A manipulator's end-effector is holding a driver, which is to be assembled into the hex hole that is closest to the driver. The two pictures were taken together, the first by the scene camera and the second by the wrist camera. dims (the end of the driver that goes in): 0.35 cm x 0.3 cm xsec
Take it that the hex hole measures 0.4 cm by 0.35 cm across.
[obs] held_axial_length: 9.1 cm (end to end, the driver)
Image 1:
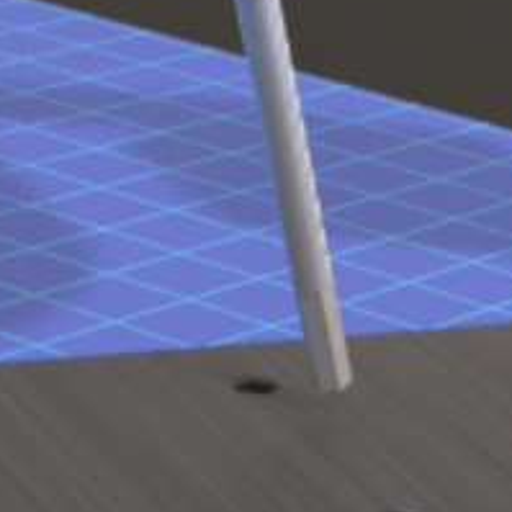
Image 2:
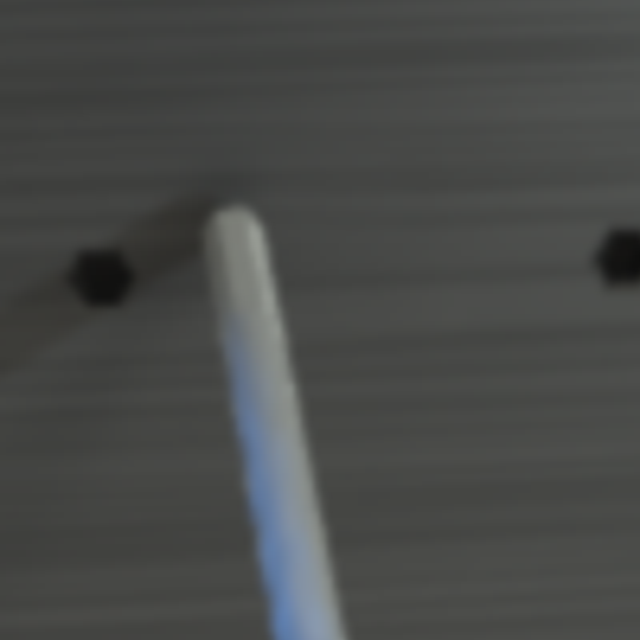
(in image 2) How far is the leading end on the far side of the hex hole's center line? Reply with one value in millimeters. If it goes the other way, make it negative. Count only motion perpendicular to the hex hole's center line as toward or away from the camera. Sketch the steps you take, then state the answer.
Image 2: leading end at (231, 229), hex hole at (100, 282)
Image 1: leading end at (332, 384), hex hole at (255, 385)
Let g be the gap along the axis, d the offset away from image 2's camera, and s the offset to the right in image 2
s ≈ 8.1 mm
In image 2 it looks -3.2 mm out along the axis: 0.36 g + 0.93 d - 0.07 s = -3.2
In image 1 it looks 0.4 mm out along the axis: 0.94 g - 0.13 d - 0.31 s = 0.4
Solving: g = 2.6 mm, d = -3.8 mm
Final answer: -3.8

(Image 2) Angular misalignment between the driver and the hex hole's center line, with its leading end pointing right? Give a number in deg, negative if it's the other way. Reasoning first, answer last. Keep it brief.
Leading end at (231, 229)
30 mm back along its center line: (297, 575)
If it were straight, that would be at (258, 443)
The difference has a component of 33.5 px right
At about 19.35 px/mm, that's 33.5 / 19.35 = 1.7 mm
Its rear end leans asin(1.7 / 30) = 3° that way, so its leading end points left
Final answer: -3

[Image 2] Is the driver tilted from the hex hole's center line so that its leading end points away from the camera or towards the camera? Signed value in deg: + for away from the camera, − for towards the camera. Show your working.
If it were straight, the driver would be seen about 20° from end-on
It's seen about 36° from end-on
Its rear end leans 36 - 20 = 16° away from the camera, so its leading end points towards the camera
Final answer: -16
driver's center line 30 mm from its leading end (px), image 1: (270, 69)
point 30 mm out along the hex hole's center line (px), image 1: (272, 54)
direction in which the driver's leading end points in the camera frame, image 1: [0.14, 0.84, 0.52]
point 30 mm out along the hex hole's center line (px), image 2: (103, 499)
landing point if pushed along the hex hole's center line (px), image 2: (229, 214)
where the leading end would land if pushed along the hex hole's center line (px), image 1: (331, 412)

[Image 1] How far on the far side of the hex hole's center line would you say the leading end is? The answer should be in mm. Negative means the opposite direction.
-5.9

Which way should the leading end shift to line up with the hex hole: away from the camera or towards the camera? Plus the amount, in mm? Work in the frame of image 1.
away, 5.9 mm
